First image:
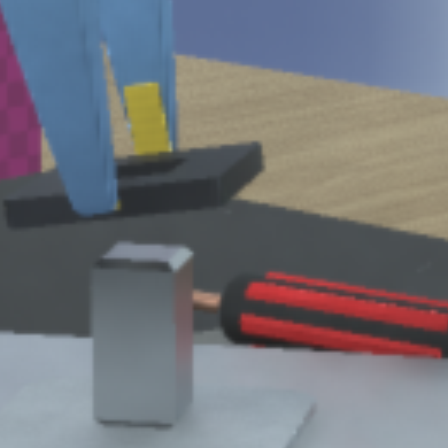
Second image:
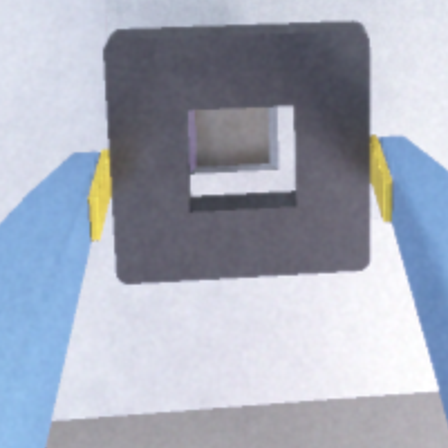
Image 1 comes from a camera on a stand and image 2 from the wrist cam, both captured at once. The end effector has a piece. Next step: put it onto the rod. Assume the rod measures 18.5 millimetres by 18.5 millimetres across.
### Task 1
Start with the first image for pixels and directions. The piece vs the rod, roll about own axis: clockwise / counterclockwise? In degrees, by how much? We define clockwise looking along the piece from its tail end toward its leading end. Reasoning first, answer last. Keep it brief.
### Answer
Across its leading end, its midline runs from (36, 210) to (245, 187)
Matched to the rod, that would run from (36, 210) to (245, 187)
So it's rolled about 0°
=> 0°
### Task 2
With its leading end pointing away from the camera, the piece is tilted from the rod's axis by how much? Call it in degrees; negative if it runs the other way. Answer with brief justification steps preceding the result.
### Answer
If it were straight, the piece would be seen about 78° from end-on
It's seen about 81° from end-on
Its tail end leans 81 - 78 = 3° away from the camera, so its leading end points toward the camera
=> -3
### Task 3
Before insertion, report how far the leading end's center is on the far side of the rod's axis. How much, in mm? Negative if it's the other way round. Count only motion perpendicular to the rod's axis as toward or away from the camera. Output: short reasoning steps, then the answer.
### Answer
The first image: leading end at (140, 198), rod at (143, 252)
The second image: leading end at (241, 144), rod at (232, 129)
Let g be the gap along the axis, d the offset away from the first image's camera, and s the offset to the right in the first image
s ≈ -0.5 mm
In the first image it looks 11.8 mm out along the axis: 0.97 g + 0.23 d = 11.8
In the second image it looks 1.8 mm across the axis (right is positive): -0.96 d - 0.27 s = 1.8
Solving: g = 12.6 mm, d = -1.7 mm
=> -1.7
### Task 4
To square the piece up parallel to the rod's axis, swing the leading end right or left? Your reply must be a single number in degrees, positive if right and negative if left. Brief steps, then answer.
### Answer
Leading end at (140, 198)
10 mm back along its center line: (133, 154)
If it were straight, that would be at (140, 154)
The difference has a component of 7.1 px left
At about 4.62 px/mm, that's 7.1 / 4.62 = 1.5 mm
Its tail end leans asin(1.5 / 10) = 9° that way, so its leading end points right
=> -9
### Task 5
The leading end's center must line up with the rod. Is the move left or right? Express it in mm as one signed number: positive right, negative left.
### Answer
0.5
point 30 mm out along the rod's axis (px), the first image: (142, 119)
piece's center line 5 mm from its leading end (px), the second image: (241, 155)
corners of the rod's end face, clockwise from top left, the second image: (194, 94), (268, 91), (269, 163), (196, 167)
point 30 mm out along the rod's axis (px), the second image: (232, 170)
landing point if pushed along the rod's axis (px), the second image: (241, 129)
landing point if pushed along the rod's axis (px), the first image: (140, 253)
